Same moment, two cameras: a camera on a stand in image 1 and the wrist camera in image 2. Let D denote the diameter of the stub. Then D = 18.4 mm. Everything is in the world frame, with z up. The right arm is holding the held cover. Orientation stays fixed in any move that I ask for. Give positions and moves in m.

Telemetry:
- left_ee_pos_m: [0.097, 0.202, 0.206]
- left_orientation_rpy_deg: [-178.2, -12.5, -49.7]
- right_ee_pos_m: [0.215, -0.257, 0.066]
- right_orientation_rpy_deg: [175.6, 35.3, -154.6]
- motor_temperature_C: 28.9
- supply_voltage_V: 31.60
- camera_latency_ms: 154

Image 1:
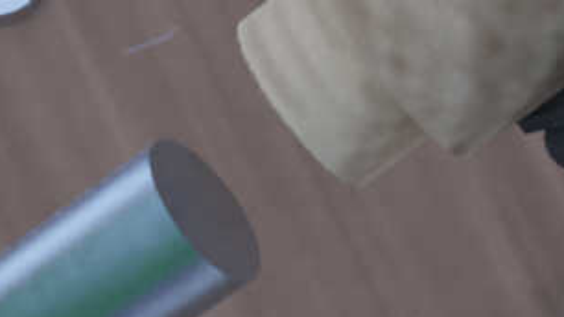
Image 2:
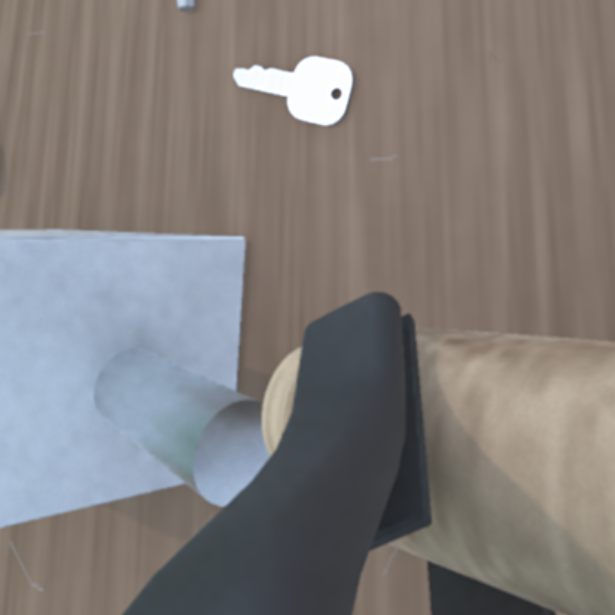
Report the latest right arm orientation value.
[175.6, 35.3, -154.6]
